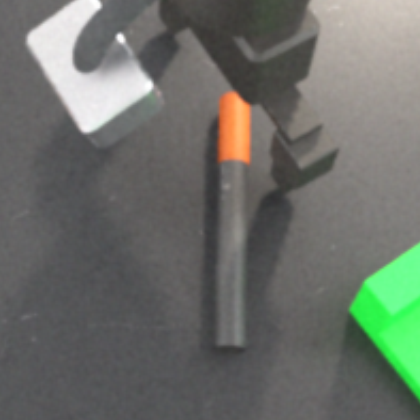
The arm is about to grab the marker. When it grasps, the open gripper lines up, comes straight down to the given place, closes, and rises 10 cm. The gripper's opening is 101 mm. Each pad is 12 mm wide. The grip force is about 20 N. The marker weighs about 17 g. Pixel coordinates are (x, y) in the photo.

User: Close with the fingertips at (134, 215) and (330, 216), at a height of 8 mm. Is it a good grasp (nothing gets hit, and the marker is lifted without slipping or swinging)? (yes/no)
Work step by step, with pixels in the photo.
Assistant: Way in: clear.
The fingers overlap it by 8 mm from their tips.
Width at the pads: 15 mm
Once gripped, the pads press on it about 5° from head-on.
Weight: about 17 g
Center of mass: (232, 217), 1 mm horizontally from the middle of where it's gripped
The pads can hold that.
Answer: yes
